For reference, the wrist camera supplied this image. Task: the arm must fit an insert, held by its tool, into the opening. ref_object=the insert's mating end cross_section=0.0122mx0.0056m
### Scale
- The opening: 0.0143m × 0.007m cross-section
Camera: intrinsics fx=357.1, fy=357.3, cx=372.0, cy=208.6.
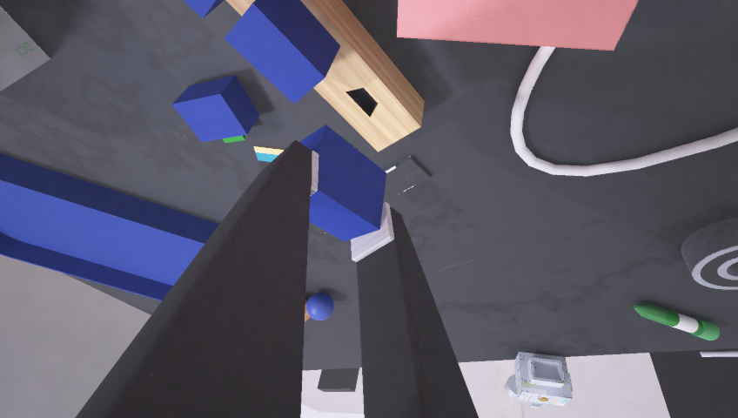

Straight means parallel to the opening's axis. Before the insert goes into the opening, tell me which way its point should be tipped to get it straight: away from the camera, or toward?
Away
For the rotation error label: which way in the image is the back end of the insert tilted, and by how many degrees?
Right, 5.4°
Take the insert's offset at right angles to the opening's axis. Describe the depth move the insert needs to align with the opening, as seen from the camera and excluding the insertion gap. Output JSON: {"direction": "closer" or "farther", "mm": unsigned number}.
{"direction": "farther", "mm": 1.0}
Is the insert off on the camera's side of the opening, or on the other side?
the camera's side
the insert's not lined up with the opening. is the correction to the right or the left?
to the right
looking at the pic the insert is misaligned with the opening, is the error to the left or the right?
to the left
